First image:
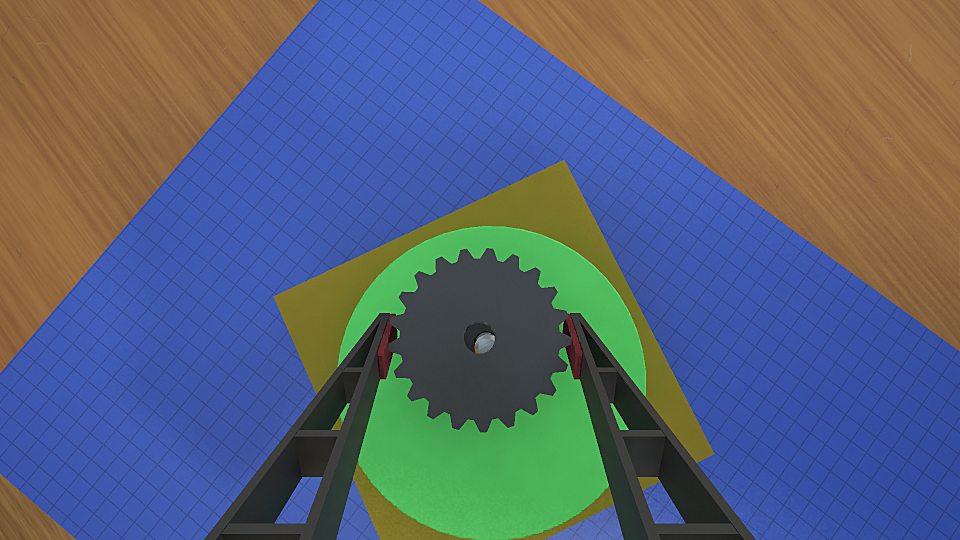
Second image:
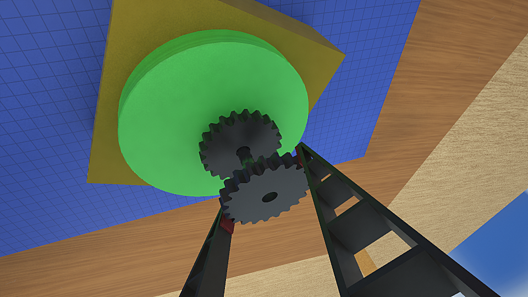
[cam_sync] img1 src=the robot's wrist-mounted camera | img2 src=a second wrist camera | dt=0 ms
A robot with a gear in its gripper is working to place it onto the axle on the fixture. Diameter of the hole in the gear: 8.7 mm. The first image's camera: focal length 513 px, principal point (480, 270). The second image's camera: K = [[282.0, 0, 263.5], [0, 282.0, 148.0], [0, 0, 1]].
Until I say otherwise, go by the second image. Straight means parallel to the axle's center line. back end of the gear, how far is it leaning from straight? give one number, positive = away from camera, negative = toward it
+4°
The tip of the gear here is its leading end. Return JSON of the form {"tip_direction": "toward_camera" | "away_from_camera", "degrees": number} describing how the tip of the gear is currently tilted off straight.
{"tip_direction": "toward_camera", "degrees": 4}
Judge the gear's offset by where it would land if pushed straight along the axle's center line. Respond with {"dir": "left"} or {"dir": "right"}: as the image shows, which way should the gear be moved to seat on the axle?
{"dir": "left"}
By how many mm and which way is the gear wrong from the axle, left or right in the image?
3 mm right
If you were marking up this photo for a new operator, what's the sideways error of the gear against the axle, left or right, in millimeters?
Right, 3 mm
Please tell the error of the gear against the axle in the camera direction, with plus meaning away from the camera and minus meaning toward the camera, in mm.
+2 mm
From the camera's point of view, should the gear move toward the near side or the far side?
Toward the near side.
